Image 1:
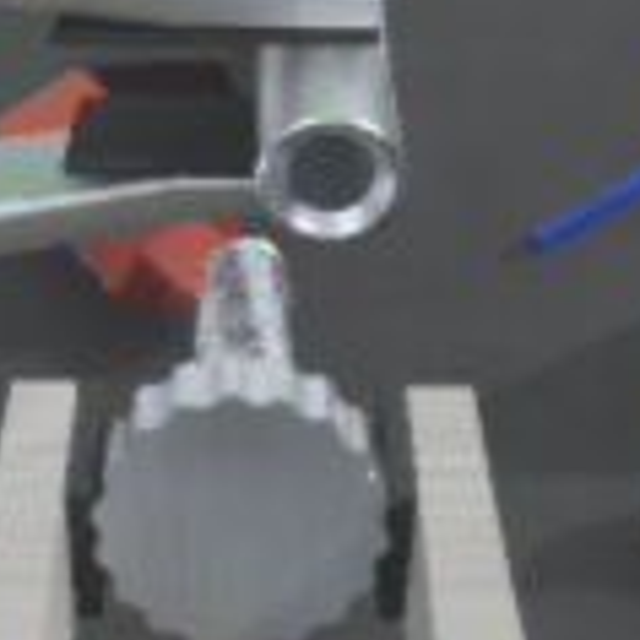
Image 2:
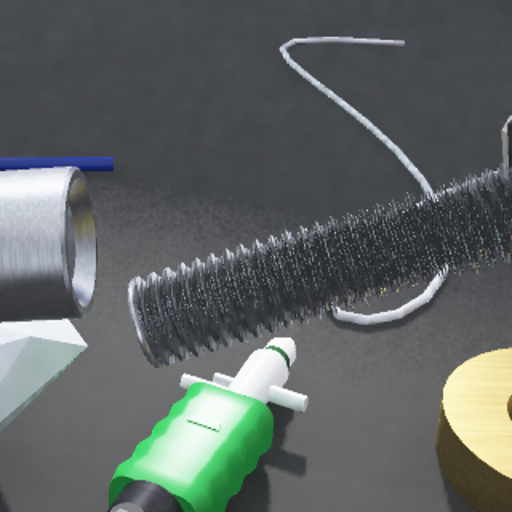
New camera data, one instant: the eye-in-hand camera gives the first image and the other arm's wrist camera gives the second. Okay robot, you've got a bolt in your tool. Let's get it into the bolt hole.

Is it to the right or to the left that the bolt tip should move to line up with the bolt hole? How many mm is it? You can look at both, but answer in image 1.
10 mm right

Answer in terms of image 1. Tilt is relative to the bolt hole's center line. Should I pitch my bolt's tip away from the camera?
No.

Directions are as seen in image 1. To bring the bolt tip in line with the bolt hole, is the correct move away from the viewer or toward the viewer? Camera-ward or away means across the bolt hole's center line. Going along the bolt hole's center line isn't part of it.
Toward

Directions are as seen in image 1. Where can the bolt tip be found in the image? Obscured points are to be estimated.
[243, 276]

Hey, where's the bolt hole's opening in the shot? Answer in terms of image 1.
[331, 183]

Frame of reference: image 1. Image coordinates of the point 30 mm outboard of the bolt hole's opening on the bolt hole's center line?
[344, 343]

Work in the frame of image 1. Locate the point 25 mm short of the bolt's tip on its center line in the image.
[242, 368]

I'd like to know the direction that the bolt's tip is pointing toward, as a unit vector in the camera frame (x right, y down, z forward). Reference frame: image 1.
[0.03, -0.32, 0.95]

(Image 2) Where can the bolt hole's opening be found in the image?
[82, 241]

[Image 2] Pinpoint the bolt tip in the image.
[143, 324]

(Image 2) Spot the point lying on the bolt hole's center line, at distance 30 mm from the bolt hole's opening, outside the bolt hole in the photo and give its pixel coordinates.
[349, 225]

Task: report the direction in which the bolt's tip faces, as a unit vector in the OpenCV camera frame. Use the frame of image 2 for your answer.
[-0.94, 0.31, 0.12]

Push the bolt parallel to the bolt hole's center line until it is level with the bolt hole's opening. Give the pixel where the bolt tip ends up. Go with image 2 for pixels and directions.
[67, 327]

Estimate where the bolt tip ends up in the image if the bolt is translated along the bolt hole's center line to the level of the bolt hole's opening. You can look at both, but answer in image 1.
[243, 237]

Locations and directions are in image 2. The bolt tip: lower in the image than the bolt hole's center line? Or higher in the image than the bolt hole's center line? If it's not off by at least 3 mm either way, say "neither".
Lower

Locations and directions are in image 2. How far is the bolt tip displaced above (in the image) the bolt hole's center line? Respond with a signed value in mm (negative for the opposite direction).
-9
